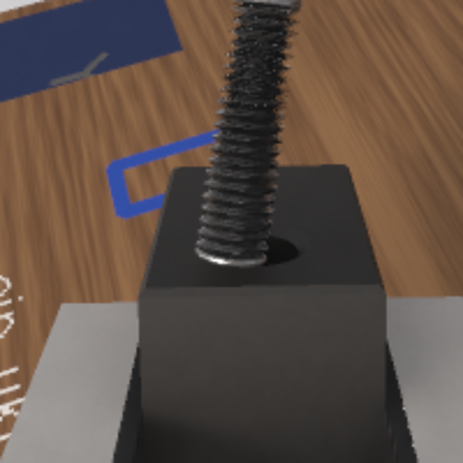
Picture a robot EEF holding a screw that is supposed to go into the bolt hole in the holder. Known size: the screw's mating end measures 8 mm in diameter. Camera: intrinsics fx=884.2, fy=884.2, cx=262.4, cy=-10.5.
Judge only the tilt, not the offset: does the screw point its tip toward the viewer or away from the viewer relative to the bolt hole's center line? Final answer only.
toward
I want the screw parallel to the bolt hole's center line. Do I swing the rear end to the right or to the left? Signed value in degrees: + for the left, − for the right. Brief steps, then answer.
Tip at (230, 257)
20 mm back along its center line: (256, 71)
If it were straight, that would be at (226, 75)
The difference has a component of 29.9 px to the right
At about 9.44 px/mm, that's 29.9 / 9.44 = 3.2 mm
Its rear end leans asin(3.2 / 20) = 9° that way, so its tip points to the left
=> 9
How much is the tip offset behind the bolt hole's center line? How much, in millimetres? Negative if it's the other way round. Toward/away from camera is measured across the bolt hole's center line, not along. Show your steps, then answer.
Tip at (230, 257), bolt hole at (258, 242)
Gap along the axis ≈ 1.1 mm
Pushed straight in, it lands at (230, 267)
Its miss has a component of 24.6 px toward the viewer
Scale that way ≈ 4.08 px/mm
Offset = 24.6 / 4.08 = 6.0 mm
=> -6.0
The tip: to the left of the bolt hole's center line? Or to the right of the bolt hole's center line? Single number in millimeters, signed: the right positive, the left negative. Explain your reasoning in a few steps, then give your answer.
Tip at (230, 257), bolt hole at (258, 242)
Gap along the axis ≈ 1.1 mm
Pushed straight in, it lands at (230, 267)
Its miss has a component of 28.1 px to the left
Scale that way ≈ 9.05 px/mm
Offset = 28.1 / 9.05 = 3.1 mm
=> -3.1
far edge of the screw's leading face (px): (229, 249)
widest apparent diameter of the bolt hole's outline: 80 px
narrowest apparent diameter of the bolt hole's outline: 35 px
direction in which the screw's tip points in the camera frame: [-0.14, 0.99, -0.07]
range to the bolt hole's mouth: 10.5 cm
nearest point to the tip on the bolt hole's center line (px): (258, 232)
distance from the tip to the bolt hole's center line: 6.8 mm
